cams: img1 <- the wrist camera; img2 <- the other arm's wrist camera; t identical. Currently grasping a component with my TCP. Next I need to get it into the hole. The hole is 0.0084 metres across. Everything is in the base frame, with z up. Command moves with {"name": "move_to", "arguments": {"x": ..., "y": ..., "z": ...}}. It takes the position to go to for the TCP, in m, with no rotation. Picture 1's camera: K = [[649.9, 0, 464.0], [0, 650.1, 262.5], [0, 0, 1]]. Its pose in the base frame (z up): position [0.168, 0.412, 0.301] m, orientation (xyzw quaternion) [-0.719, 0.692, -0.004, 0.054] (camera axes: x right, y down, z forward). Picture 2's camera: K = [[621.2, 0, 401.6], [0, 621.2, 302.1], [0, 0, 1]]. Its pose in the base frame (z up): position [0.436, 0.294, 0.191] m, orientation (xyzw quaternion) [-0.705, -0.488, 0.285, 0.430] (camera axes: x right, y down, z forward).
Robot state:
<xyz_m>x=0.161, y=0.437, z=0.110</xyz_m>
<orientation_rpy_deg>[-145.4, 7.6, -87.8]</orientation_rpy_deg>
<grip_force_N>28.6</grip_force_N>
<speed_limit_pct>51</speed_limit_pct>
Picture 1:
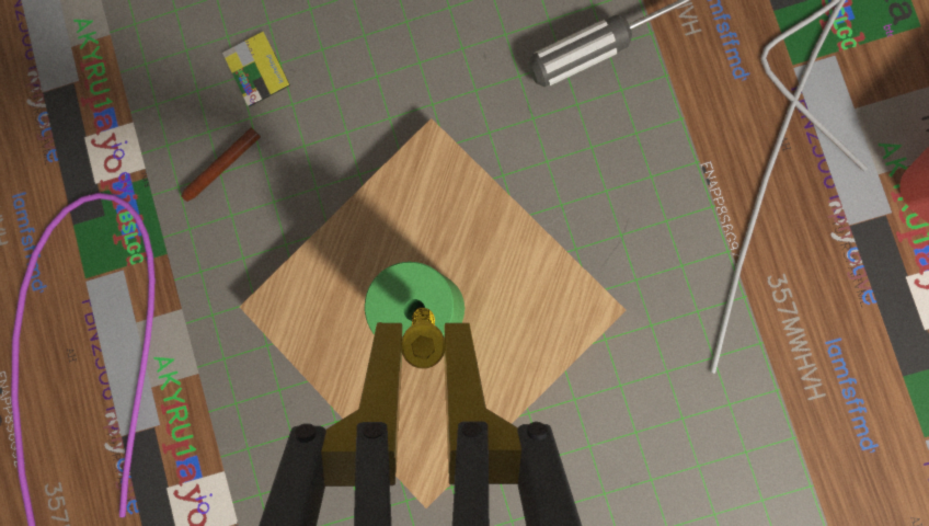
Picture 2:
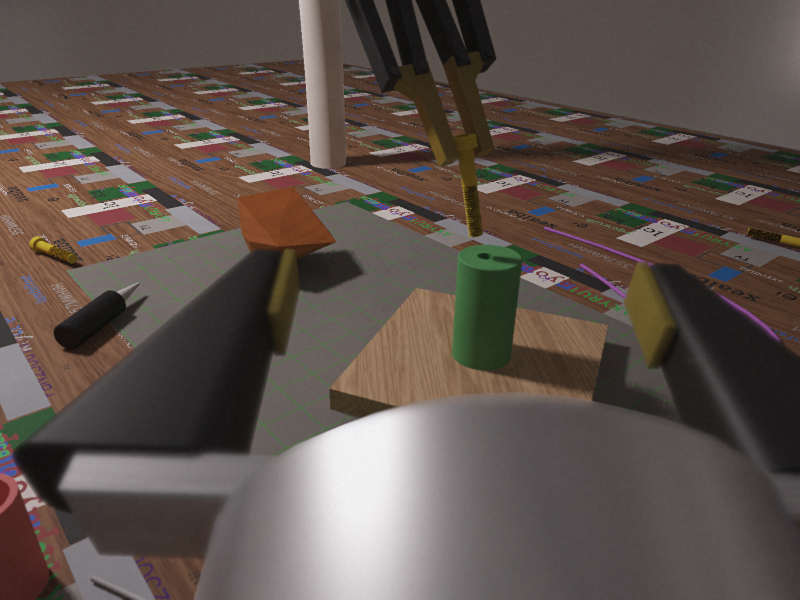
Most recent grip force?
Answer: 28.6 N

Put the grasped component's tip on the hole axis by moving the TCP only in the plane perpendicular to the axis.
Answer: {"name": "move_to", "arguments": {"x": 0.164, "y": 0.442, "z": 0.110}}

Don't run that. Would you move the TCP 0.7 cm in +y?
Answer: {"name": "move_to", "arguments": {"x": 0.161, "y": 0.444, "z": 0.110}}
